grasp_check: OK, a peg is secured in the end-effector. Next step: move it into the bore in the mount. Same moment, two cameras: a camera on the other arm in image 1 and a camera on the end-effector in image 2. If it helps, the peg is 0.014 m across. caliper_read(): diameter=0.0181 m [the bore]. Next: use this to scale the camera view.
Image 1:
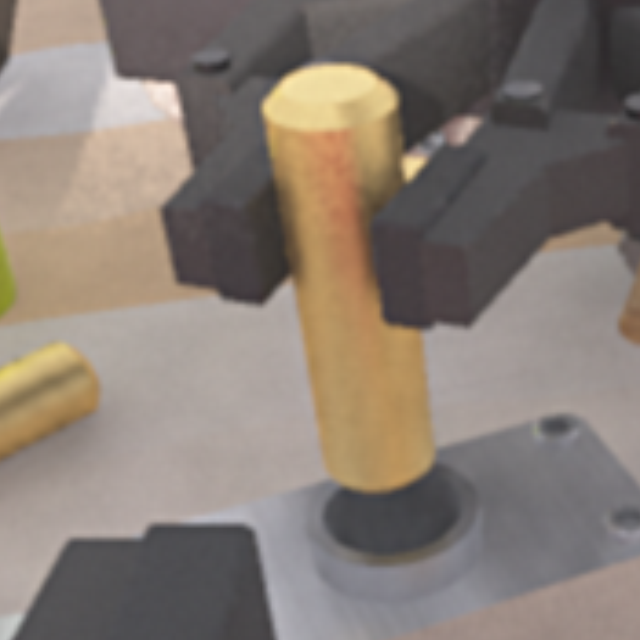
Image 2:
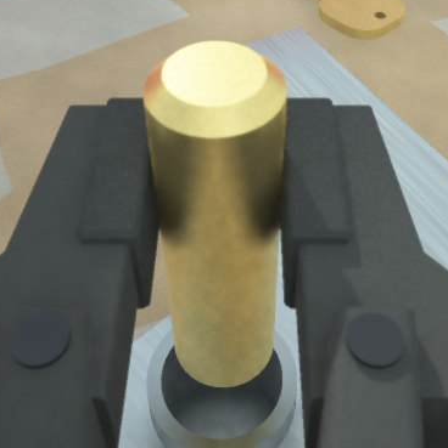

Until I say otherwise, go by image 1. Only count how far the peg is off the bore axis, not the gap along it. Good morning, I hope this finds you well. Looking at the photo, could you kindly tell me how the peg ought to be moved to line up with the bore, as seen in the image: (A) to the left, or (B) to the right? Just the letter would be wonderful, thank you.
B

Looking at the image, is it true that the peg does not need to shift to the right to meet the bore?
No
